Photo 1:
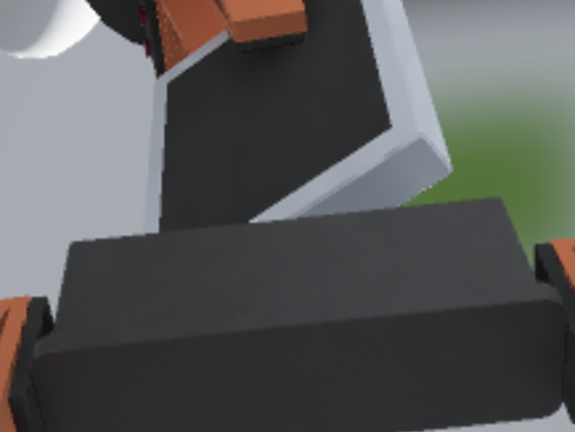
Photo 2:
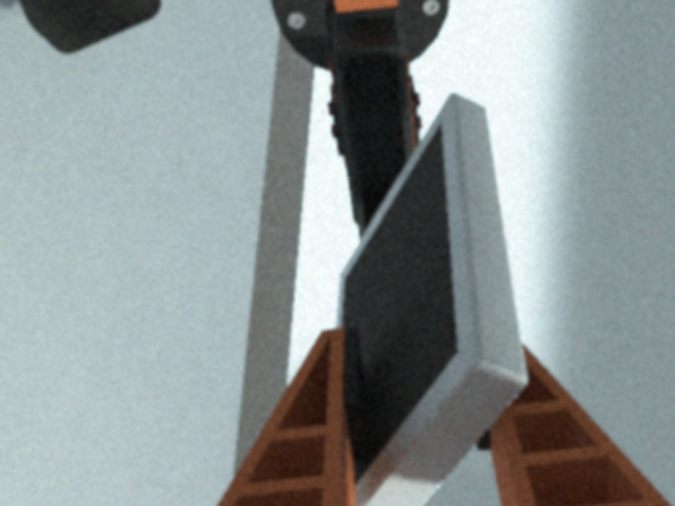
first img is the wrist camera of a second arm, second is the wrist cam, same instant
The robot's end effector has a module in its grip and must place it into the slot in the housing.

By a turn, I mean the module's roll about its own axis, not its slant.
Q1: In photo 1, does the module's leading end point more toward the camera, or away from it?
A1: Toward

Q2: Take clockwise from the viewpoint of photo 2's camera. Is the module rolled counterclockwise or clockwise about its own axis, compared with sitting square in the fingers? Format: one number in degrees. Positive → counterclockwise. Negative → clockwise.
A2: -32.1

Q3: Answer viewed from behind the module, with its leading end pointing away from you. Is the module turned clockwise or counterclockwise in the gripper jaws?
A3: Clockwise
